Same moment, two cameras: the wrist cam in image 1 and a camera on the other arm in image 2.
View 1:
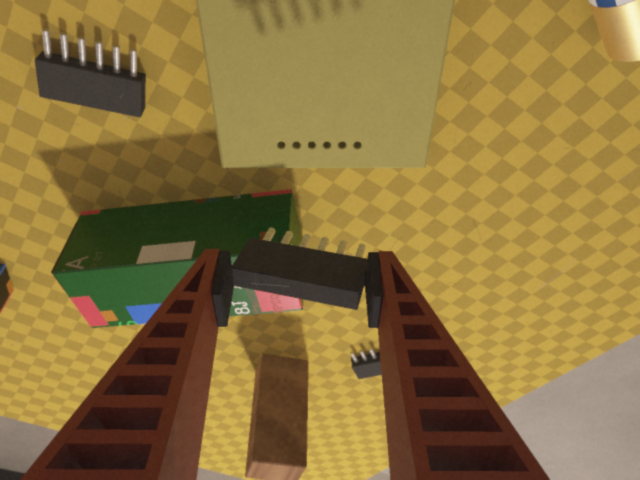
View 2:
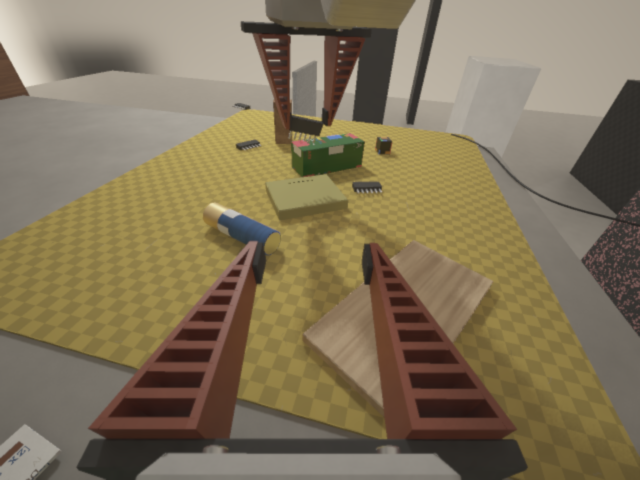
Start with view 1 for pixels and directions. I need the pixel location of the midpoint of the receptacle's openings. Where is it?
[319, 145]
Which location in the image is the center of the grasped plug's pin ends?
[316, 238]
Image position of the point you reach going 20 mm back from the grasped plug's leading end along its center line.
[295, 284]
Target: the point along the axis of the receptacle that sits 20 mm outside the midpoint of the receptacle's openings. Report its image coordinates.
[319, 181]
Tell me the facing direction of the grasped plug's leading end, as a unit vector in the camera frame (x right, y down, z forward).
[0.25, -0.56, 0.79]
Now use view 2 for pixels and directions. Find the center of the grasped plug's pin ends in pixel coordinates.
[301, 140]
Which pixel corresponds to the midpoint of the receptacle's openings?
[301, 181]
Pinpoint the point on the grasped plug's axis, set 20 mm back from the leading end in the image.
[307, 121]
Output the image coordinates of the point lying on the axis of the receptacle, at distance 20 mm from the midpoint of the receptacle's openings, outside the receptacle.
[301, 164]
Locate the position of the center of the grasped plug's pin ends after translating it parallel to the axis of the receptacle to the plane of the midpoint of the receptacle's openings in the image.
[301, 181]
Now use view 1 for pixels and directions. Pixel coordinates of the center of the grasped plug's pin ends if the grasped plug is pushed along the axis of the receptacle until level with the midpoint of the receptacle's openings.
[316, 146]
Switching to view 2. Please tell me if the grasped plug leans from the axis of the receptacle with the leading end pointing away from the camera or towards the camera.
Away
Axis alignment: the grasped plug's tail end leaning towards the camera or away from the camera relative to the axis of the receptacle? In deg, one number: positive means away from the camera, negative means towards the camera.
-4
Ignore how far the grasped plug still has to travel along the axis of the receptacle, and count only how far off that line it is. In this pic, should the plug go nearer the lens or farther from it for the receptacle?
Nearer
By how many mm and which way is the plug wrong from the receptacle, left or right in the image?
0.7 mm right
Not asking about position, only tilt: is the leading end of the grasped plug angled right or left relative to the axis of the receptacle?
Left
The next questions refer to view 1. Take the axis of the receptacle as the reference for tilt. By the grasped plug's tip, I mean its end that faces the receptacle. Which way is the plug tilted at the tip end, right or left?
Right
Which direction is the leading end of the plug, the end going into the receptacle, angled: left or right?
right
